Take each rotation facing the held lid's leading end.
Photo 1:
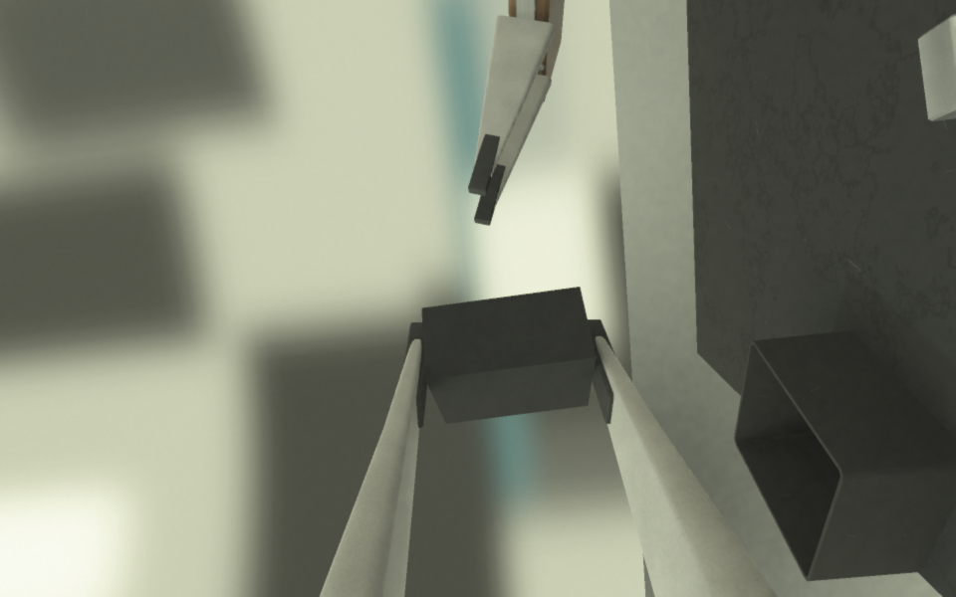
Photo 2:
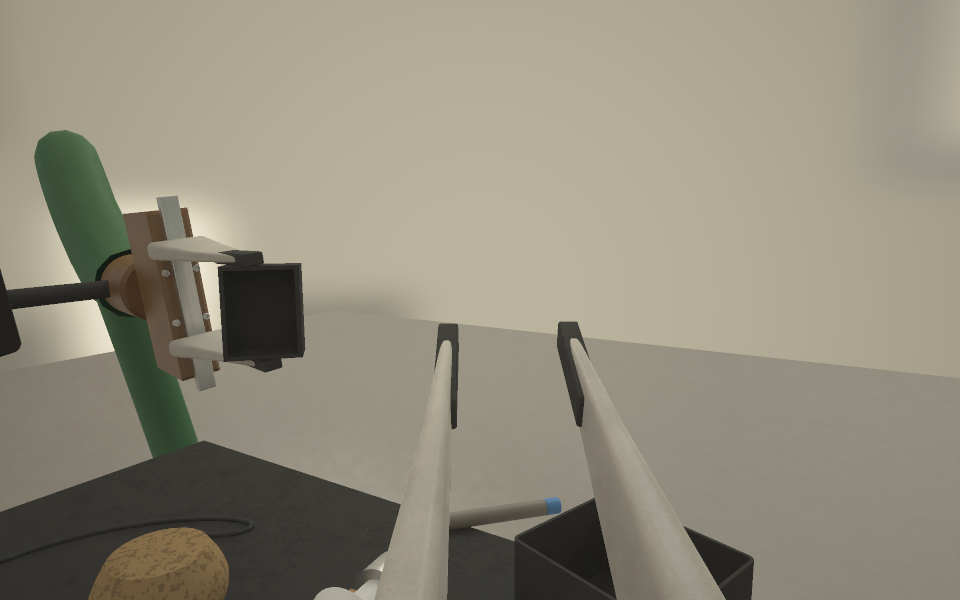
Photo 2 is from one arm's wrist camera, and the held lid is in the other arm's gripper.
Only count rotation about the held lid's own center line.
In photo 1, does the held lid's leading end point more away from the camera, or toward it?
away

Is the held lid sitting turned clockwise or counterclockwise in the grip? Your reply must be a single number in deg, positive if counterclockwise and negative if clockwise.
-6
